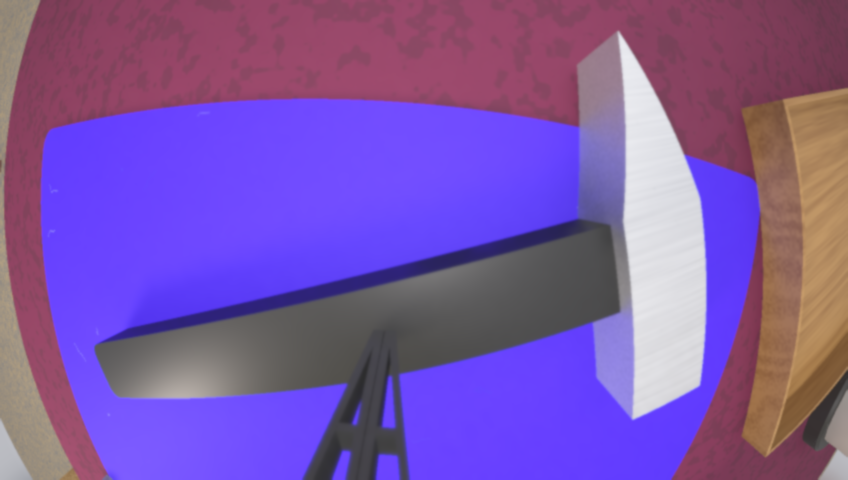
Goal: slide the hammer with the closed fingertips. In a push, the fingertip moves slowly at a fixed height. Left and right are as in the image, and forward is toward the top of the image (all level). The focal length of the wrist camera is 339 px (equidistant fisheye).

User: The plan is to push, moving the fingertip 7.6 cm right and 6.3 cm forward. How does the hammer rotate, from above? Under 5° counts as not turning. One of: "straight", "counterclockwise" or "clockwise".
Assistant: clockwise
